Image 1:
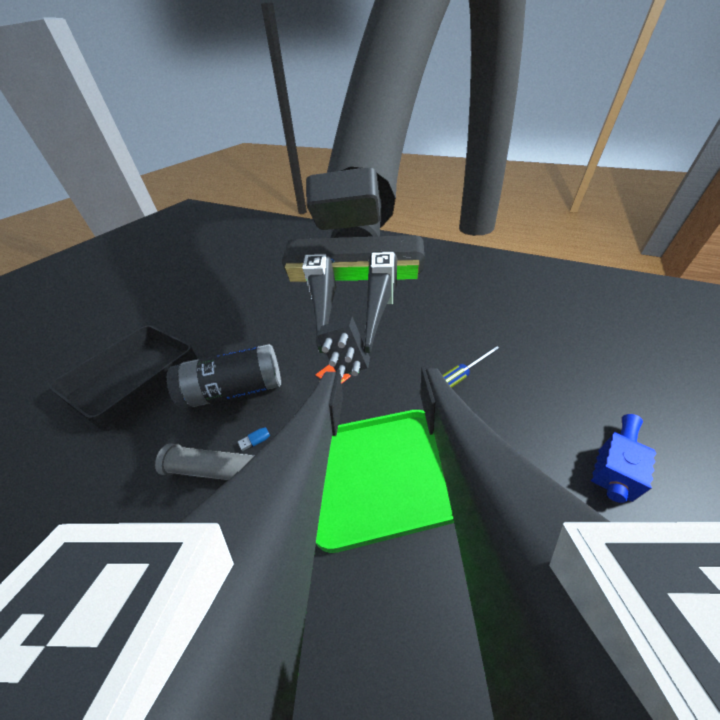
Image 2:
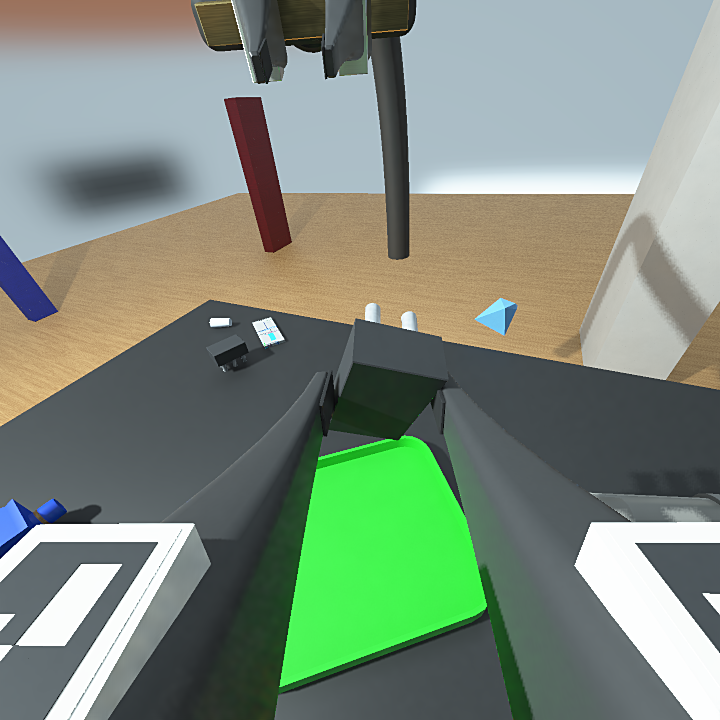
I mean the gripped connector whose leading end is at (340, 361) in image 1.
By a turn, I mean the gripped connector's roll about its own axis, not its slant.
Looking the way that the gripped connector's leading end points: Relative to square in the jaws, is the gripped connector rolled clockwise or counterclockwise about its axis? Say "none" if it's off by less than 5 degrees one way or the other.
Clockwise
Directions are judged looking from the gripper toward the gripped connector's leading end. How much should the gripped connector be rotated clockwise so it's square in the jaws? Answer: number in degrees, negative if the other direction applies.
-18
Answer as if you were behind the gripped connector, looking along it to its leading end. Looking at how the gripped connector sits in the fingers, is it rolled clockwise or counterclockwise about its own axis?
Clockwise
